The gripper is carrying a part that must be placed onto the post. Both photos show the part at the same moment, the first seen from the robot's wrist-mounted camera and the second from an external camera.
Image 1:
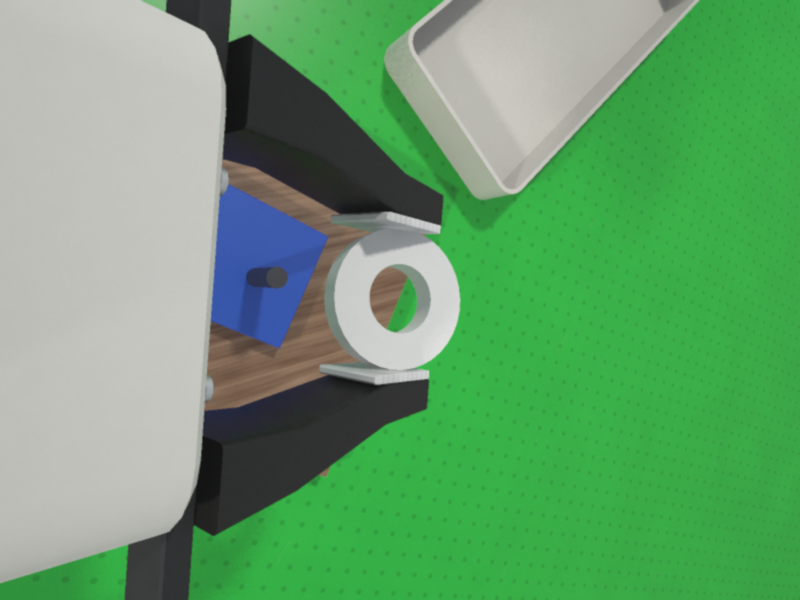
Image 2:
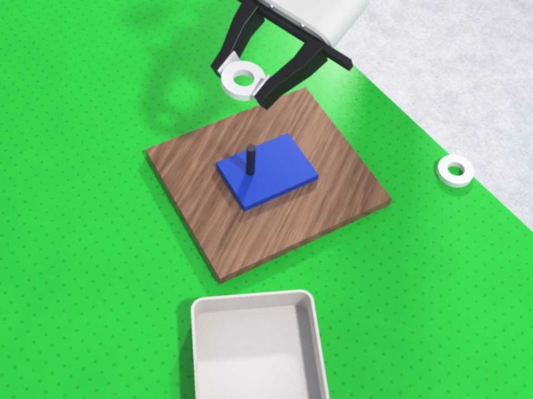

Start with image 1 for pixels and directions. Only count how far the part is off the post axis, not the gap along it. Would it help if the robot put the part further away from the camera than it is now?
No

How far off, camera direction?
7.0 mm too far from the camera.

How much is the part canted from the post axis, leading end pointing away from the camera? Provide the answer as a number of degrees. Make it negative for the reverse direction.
-1

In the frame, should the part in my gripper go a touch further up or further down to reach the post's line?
up

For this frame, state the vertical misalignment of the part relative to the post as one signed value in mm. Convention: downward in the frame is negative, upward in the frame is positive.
-5.7 mm
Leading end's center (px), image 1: (388, 300)
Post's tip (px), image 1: (277, 277)
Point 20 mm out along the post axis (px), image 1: (291, 277)
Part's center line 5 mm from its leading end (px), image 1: (396, 299)
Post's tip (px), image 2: (251, 147)
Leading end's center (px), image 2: (242, 83)
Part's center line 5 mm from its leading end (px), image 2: (243, 79)
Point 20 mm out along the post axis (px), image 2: (251, 134)
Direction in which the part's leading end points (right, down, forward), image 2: [-0.10, 0.50, 0.86]
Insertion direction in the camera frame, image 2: [-0.04, 0.56, 0.83]
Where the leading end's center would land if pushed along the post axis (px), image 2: (241, 149)
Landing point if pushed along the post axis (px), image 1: (293, 291)

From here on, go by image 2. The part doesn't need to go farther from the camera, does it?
Yes, it does.
